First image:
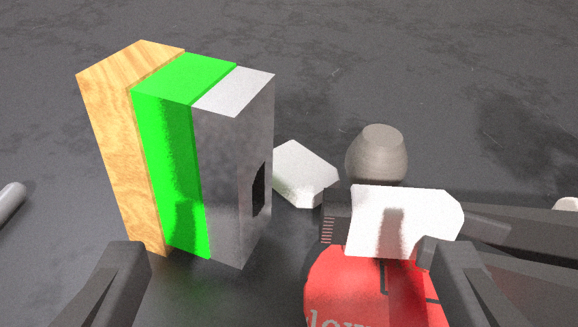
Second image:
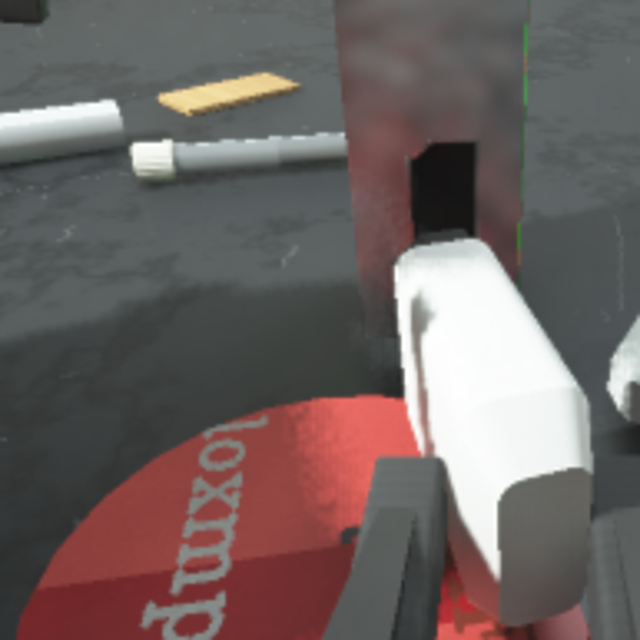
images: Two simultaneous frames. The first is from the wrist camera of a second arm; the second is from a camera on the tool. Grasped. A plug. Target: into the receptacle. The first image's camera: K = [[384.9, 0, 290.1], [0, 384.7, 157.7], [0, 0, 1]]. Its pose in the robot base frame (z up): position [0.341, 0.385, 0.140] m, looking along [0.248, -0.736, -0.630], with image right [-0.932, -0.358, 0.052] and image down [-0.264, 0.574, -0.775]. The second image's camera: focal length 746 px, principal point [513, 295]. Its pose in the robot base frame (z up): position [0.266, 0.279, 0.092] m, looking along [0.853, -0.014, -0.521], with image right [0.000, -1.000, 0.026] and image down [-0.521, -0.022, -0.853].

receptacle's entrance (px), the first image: [258, 192]
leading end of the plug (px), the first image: [321, 219]
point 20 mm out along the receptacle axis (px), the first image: [308, 208]
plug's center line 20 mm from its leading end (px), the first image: [375, 222]
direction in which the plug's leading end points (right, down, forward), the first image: [-1.00, -0.06, 0.02]
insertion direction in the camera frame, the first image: [-0.93, -0.26, 0.25]
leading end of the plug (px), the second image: [432, 300]
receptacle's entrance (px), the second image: [443, 206]
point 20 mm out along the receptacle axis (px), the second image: [432, 261]
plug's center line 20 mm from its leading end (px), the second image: [467, 379]
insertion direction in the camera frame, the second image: [0.00, -0.52, 0.85]
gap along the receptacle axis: 25.0 mm
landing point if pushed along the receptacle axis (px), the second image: [445, 225]
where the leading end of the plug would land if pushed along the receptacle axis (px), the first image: [258, 199]
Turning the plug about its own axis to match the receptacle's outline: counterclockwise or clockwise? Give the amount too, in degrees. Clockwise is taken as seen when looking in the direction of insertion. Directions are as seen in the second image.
clockwise, 2 deg
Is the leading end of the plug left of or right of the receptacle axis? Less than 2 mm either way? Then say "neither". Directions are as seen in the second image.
neither
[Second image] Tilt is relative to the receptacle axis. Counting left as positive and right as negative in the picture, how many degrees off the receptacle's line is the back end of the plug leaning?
-18°
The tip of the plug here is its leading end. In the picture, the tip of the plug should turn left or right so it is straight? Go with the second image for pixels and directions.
right
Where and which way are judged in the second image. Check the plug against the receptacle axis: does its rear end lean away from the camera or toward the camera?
toward
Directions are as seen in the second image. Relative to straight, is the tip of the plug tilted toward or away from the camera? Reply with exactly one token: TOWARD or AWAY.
AWAY
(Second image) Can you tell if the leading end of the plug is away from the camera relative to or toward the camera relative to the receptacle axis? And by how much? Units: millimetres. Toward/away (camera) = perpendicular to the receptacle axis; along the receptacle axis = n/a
away, 3.6 mm
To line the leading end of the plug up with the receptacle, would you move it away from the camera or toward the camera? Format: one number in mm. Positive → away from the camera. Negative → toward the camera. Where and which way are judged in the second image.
-3.6
